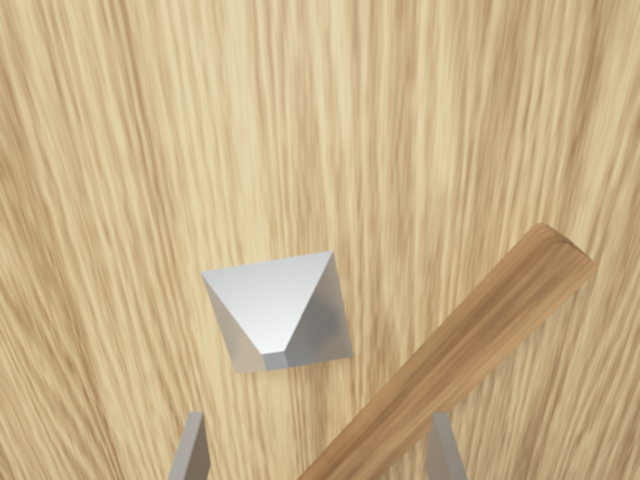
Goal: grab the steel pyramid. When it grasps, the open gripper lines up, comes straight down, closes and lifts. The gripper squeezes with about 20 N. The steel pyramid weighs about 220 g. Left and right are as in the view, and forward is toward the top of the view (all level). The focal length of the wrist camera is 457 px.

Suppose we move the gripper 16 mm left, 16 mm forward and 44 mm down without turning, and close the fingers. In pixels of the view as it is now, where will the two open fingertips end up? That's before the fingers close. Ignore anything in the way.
(184, 304) and (361, 305)

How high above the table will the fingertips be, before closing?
15 mm

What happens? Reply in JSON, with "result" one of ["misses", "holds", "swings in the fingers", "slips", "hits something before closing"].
{"result": "slips"}
